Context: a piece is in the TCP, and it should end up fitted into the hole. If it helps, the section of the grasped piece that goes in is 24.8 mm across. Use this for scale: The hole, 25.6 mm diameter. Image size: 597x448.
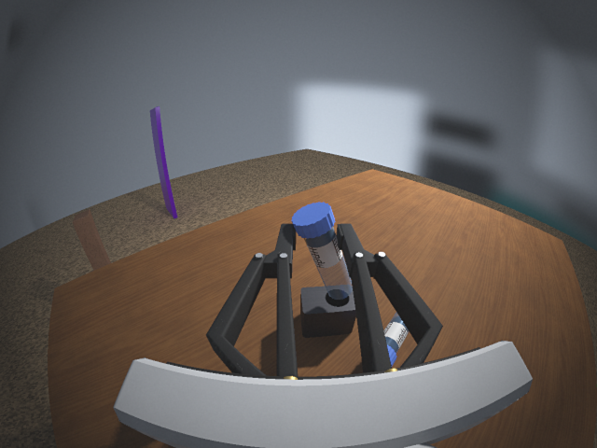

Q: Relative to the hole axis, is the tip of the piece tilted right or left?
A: Right

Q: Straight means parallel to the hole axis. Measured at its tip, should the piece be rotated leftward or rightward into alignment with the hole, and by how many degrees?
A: Leftward, 19.3°

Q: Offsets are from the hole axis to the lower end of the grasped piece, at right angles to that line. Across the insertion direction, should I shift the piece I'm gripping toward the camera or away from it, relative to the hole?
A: I should shift it away from the camera.

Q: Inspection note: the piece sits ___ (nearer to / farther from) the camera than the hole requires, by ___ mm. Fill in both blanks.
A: Nearer to, 6 mm

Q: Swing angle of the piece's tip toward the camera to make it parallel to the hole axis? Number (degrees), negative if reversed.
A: 7.9

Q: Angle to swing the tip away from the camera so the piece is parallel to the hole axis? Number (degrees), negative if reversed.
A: -7.9

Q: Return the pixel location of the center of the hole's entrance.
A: (337, 297)

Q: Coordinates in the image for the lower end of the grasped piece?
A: (340, 290)

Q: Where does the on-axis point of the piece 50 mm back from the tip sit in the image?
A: (326, 252)

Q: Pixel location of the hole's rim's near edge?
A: (335, 306)

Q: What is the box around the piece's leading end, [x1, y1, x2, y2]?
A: [329, 281, 351, 299]

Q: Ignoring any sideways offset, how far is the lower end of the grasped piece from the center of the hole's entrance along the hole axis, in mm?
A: 18 mm

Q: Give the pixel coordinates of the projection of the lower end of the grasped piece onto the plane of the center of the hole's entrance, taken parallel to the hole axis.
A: (338, 302)
